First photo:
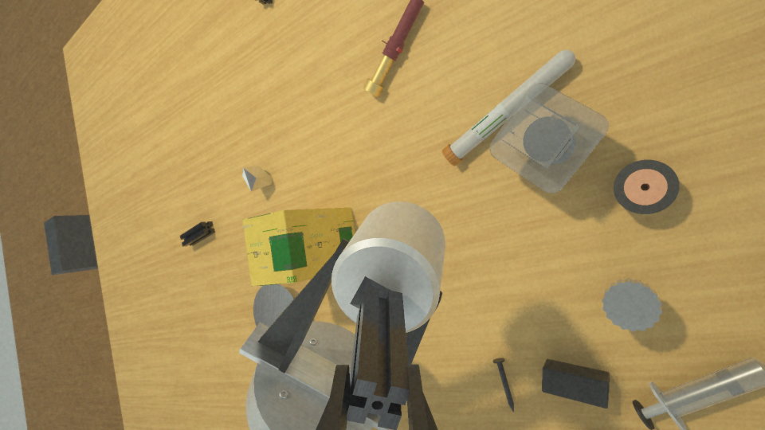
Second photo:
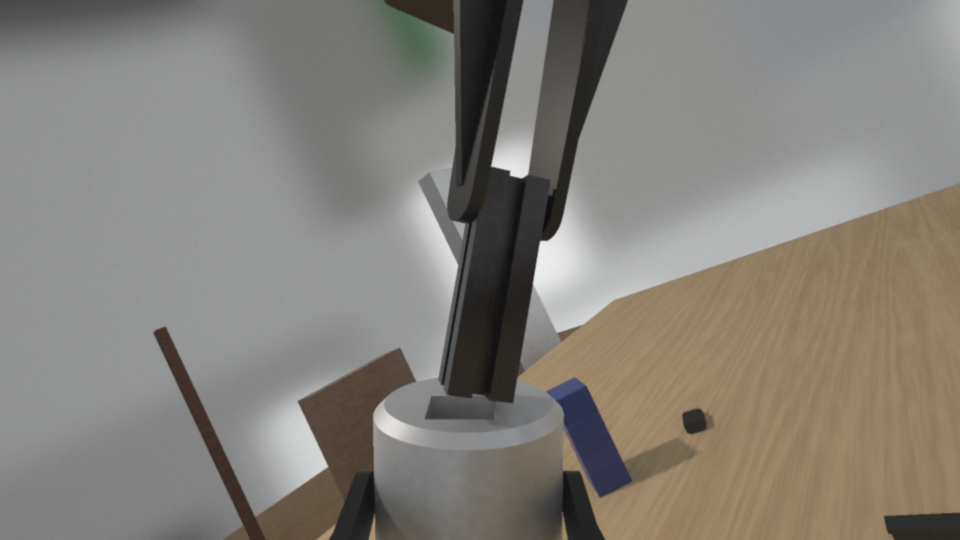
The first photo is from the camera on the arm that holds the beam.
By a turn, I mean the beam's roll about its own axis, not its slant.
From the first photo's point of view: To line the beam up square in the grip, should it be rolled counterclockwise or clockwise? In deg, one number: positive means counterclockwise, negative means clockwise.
+15

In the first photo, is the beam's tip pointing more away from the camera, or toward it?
Away

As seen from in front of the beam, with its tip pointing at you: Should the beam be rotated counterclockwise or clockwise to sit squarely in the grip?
Clockwise
